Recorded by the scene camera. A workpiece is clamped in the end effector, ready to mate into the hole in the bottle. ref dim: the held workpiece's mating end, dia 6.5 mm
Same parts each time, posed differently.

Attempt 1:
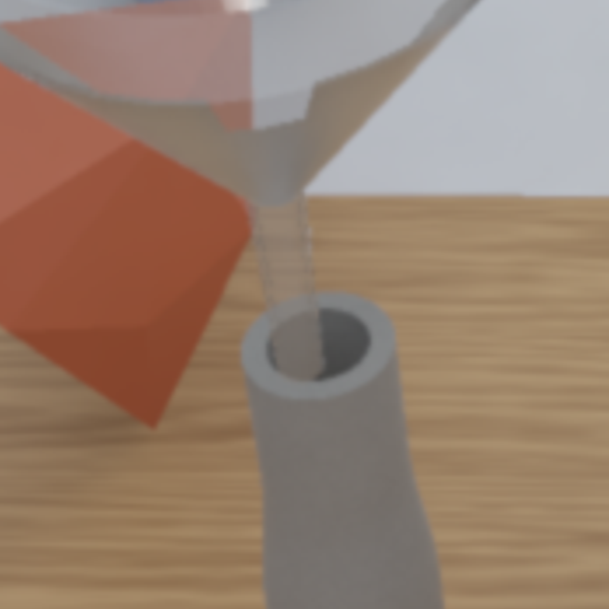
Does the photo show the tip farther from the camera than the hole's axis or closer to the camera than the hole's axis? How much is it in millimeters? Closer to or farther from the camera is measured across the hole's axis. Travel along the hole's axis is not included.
Closer, 10.4 mm
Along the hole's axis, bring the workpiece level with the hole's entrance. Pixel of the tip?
(307, 408)
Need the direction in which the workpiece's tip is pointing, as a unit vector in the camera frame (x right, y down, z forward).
[0.02, 0.83, 0.56]

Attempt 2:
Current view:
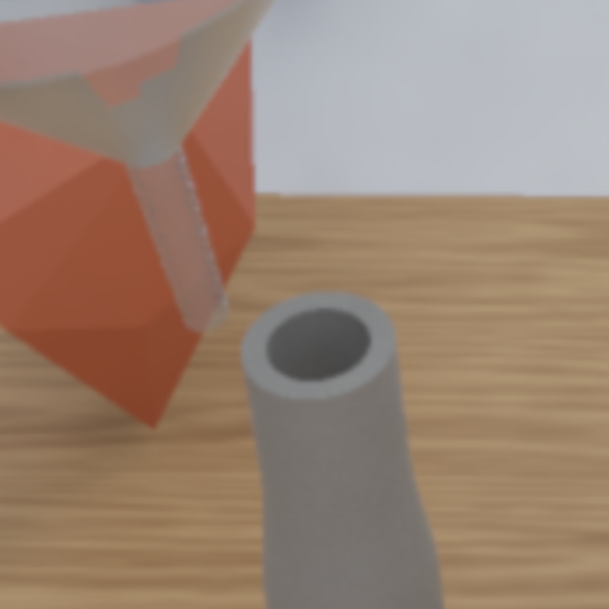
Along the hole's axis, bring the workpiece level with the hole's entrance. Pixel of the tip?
(214, 360)
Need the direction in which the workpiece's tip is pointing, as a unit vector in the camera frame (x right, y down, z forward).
[0.12, 0.79, 0.60]

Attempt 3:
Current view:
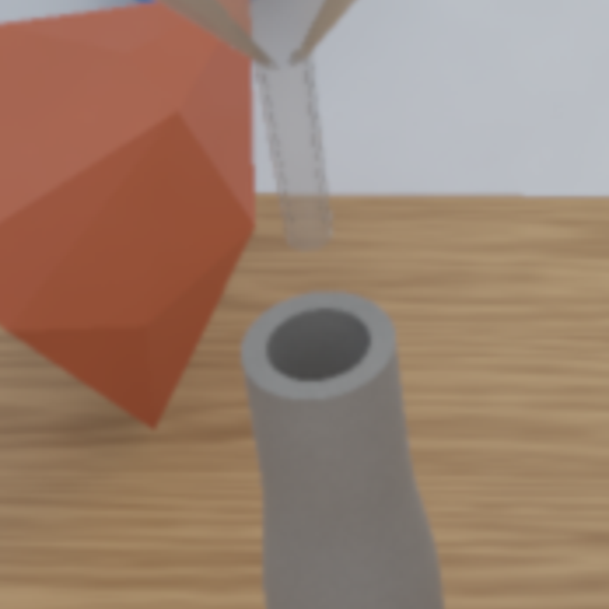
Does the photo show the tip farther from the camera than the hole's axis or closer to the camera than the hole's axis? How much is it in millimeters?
Closer, 2.5 mm
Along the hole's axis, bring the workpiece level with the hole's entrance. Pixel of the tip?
(326, 357)
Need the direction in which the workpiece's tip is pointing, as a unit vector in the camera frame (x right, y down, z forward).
[0.03, 0.83, 0.56]

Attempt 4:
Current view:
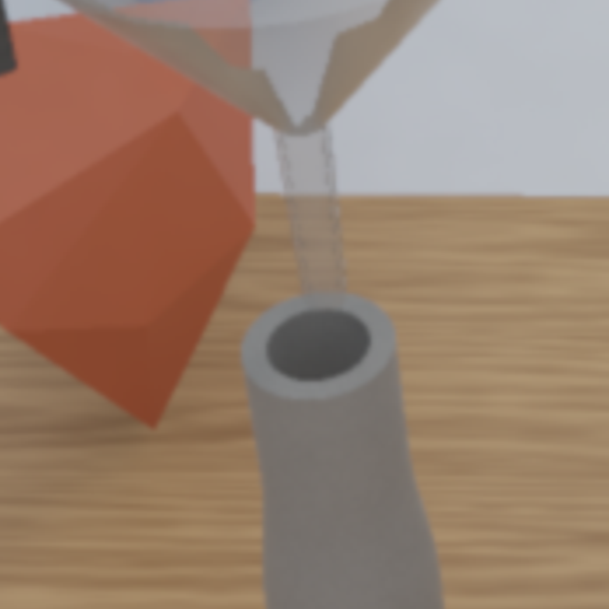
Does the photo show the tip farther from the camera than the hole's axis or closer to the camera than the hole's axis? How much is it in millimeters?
Farther, 2.0 mm
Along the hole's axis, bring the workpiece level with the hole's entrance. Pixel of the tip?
(330, 330)
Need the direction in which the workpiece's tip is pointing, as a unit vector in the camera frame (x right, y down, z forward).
[0.02, 0.83, 0.56]

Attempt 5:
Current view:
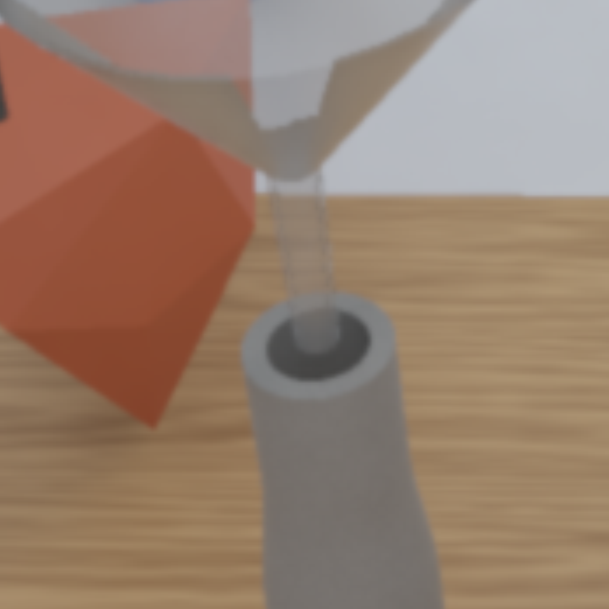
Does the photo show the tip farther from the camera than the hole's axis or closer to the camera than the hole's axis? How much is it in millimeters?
0.0 mm
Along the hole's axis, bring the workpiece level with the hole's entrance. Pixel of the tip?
(318, 344)
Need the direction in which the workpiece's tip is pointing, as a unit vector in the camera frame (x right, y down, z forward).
[0.02, 0.83, 0.56]
